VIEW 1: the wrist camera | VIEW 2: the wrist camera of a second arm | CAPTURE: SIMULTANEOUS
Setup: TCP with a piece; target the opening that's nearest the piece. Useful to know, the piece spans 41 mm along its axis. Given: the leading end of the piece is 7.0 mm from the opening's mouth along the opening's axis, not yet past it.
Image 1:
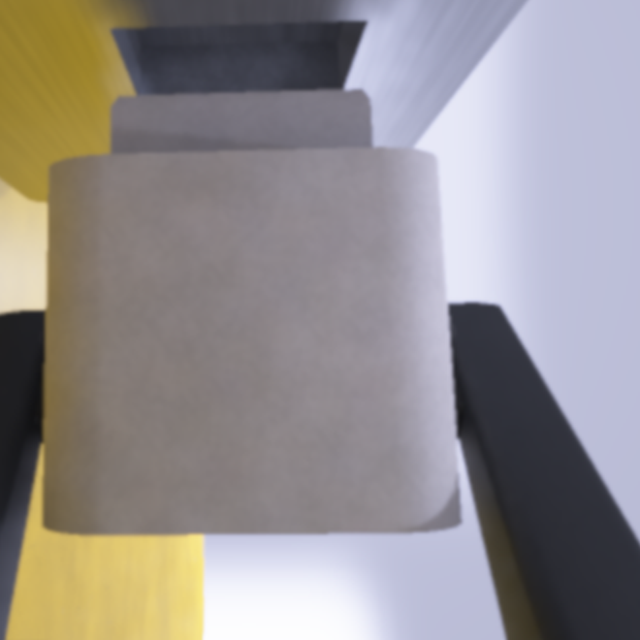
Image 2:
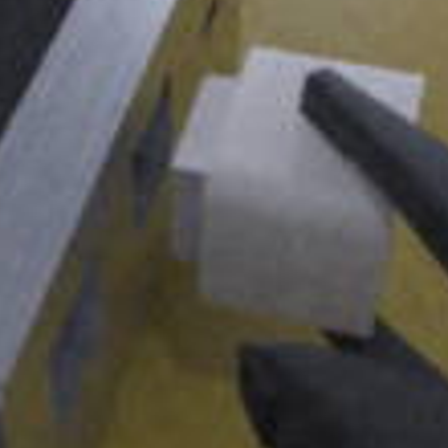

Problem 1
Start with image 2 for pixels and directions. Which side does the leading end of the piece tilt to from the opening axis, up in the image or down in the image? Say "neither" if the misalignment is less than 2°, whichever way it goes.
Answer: neither

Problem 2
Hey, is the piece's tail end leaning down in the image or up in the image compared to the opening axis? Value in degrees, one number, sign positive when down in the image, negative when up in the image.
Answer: 0

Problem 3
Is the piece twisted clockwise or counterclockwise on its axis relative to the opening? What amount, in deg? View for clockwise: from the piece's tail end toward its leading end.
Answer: 0°
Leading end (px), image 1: [240, 125]
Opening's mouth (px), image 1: [239, 68]
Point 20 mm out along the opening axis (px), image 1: [243, 236]
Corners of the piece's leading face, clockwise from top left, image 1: [118, 96], [362, 88], [337, 149], [146, 154]
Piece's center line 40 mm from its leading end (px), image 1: [248, 483]
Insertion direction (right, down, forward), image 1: [-0.02, -0.98, 0.18]
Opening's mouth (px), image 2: [153, 157]
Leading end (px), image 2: [187, 164]
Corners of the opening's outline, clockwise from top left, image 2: [171, 66], [171, 157], [135, 248], [132, 158]
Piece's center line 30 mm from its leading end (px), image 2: [337, 195]
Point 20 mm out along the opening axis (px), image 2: [250, 177]
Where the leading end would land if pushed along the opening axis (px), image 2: [153, 157]
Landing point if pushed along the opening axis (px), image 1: [239, 68]
